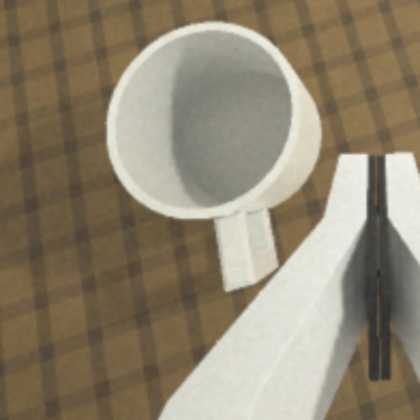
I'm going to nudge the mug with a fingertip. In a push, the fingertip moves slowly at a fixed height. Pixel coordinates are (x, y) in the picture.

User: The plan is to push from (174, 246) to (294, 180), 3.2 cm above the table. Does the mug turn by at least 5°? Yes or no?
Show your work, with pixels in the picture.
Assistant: In the picture, it goes mostly right.
The center of mass is at (236, 141).
The push's line passes below the center of mass.
Pushing right, below the center of mass, turns it counterclockwise.
Answer: Yes
